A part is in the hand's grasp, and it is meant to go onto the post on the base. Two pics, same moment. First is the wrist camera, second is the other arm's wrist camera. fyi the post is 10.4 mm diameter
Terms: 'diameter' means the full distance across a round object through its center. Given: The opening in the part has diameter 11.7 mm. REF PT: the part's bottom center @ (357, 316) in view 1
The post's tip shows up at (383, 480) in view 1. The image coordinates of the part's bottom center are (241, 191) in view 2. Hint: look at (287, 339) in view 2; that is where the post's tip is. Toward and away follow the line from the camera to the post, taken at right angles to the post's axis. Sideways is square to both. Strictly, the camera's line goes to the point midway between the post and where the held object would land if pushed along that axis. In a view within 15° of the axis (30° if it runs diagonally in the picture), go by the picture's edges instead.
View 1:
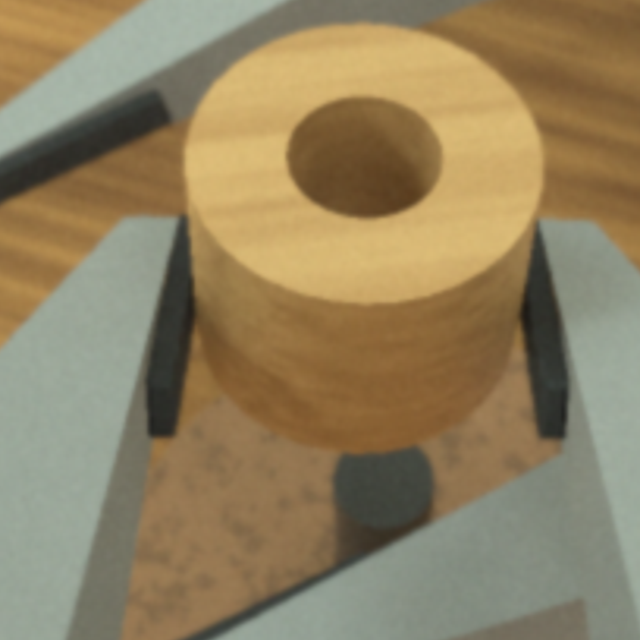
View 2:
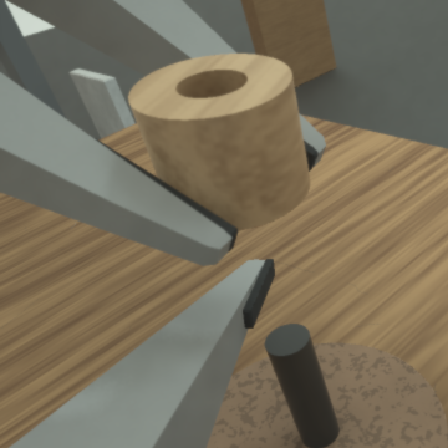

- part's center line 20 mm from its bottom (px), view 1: (364, 164)
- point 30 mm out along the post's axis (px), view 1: (389, 342)
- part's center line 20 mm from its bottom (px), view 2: (213, 89)
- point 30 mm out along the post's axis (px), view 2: (248, 229)
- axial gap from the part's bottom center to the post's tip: 3.67 cm
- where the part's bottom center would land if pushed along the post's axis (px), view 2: (289, 330)
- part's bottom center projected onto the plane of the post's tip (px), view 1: (355, 490)
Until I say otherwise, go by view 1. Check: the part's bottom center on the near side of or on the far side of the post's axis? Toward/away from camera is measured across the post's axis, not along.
near side
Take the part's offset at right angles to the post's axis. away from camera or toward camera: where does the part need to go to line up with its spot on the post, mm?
away from camera, 1.2 mm
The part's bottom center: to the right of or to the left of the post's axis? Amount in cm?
left, 0.28 cm
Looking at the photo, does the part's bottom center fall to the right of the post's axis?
no
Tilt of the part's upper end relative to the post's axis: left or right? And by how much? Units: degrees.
right, 1°
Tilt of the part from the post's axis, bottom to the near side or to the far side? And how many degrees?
near side, 6°
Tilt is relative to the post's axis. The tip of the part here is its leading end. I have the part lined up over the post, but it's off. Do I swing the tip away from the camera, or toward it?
Away from the camera.
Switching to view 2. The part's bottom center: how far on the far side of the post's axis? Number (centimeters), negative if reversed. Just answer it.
0.28
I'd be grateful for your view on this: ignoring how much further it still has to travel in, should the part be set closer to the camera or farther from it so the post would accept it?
closer
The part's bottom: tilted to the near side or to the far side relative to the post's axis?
far side
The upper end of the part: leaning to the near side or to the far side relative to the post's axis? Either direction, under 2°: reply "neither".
near side
